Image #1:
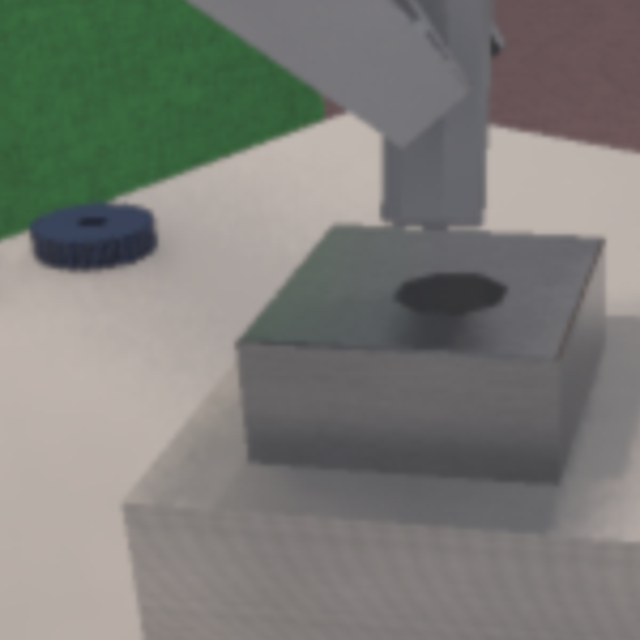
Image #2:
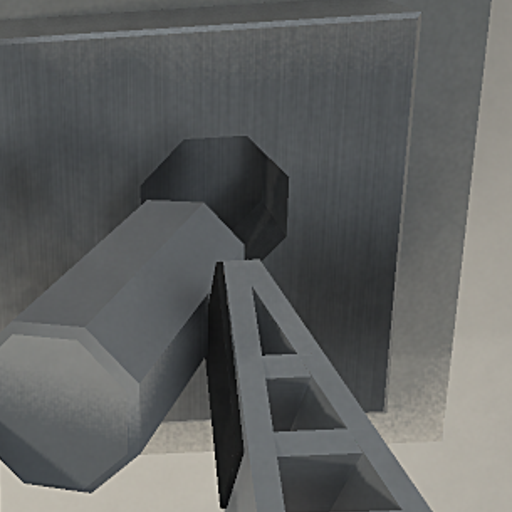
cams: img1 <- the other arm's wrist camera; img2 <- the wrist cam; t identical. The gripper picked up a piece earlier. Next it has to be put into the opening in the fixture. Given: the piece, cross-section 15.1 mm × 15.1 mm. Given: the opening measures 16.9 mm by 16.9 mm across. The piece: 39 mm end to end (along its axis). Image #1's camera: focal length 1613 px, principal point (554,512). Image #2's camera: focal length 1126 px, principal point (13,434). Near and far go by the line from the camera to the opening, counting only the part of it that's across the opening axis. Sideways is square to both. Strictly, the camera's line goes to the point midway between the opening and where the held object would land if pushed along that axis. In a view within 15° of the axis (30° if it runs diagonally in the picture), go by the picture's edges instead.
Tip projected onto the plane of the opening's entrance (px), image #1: (435,279)

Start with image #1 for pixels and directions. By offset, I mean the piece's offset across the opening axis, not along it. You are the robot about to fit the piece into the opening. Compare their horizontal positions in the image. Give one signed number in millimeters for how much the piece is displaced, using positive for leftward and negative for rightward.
+2.3 mm

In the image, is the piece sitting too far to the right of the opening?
No
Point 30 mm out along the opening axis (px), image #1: (442,99)
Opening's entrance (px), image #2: (214,211)
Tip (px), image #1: (432,226)
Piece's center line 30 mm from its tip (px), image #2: (85,371)
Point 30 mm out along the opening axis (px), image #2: (257,296)

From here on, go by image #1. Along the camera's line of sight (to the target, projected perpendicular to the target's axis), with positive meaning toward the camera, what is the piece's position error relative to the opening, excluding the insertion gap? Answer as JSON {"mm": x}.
{"mm": -5.8}
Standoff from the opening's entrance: 8.7 mm
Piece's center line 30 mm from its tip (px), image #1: (439,26)

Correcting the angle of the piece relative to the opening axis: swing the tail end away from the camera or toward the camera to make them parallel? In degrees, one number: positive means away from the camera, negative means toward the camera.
-21
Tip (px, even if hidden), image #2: (177,266)
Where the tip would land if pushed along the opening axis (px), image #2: (169,243)
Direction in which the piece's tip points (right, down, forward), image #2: [0.39, -0.43, 0.81]
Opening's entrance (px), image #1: (450,293)

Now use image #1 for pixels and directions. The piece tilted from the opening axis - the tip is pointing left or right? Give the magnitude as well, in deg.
Left, 4°

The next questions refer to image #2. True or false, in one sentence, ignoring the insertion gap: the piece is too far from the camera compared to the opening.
True, it is too far from the camera.

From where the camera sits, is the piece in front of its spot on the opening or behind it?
behind

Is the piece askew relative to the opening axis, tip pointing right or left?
Right

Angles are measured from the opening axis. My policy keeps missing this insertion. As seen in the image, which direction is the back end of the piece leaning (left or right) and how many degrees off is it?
Left, 20 degrees
